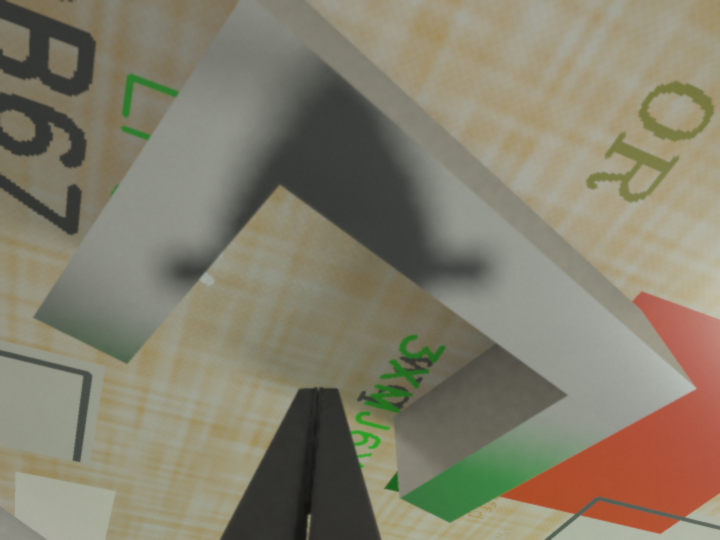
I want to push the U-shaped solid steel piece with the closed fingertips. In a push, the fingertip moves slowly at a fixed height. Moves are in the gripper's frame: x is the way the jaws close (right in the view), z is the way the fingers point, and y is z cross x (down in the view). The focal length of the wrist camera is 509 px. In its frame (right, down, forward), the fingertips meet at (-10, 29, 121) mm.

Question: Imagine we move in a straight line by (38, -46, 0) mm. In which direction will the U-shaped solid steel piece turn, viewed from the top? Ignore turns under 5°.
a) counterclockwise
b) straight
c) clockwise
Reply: b
